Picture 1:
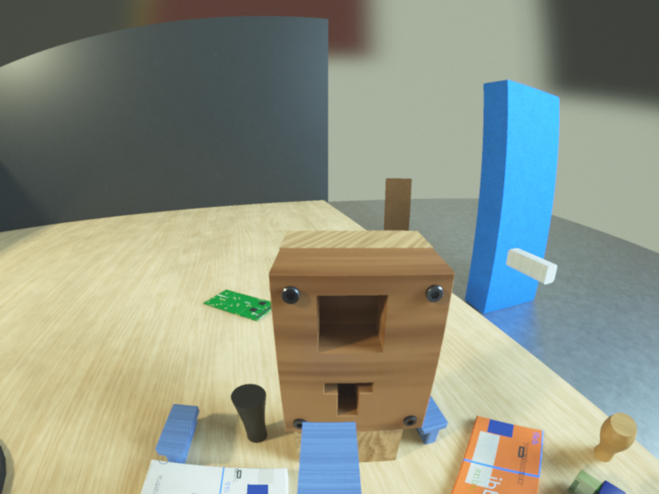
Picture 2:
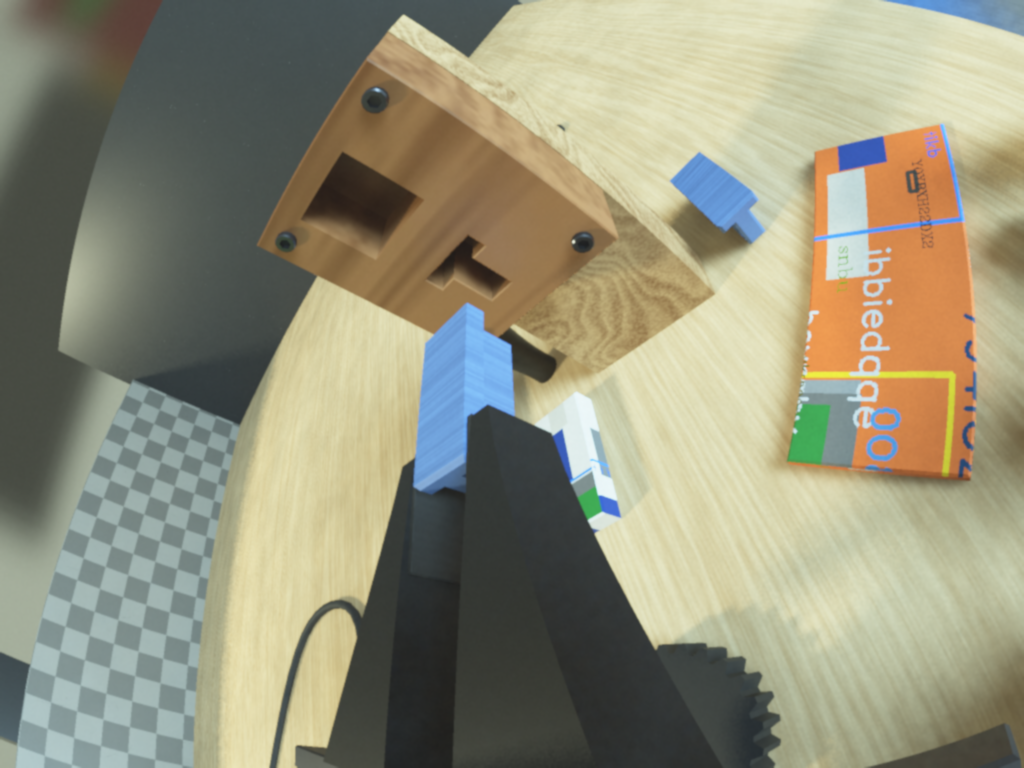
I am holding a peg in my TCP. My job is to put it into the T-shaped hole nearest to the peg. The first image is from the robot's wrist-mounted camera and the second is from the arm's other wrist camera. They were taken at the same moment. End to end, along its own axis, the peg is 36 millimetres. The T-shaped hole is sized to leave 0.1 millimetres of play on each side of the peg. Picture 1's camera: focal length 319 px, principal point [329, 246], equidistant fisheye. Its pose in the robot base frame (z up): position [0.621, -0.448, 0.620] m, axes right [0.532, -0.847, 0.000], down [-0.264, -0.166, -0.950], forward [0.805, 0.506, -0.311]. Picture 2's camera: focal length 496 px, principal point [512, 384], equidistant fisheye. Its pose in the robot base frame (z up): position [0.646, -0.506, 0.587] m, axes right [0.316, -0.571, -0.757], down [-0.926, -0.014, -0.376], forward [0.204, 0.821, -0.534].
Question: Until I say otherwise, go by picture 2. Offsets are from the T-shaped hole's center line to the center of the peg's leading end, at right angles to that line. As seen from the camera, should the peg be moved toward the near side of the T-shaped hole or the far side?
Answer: near

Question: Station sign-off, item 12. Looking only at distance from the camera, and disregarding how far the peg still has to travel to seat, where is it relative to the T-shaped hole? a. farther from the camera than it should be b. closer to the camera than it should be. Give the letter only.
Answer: a

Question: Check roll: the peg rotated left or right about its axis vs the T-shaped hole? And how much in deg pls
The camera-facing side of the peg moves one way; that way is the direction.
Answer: 0.0°
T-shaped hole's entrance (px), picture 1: [348, 400]
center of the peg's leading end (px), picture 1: [329, 435]
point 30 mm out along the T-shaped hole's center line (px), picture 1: [353, 480]
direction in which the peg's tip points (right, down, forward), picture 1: [0.00, -0.31, 0.95]
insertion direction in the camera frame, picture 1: [0.00, -0.31, 0.95]
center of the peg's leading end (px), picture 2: [473, 335]
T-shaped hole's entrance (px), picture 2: [474, 275]
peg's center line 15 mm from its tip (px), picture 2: [473, 392]
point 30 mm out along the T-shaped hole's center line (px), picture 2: [472, 385]
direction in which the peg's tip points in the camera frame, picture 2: [-0.04, -0.79, 0.61]
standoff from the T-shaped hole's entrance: 10.8 mm
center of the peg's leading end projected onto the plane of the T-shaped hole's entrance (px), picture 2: [474, 301]
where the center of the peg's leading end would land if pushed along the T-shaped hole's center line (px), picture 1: [329, 410]
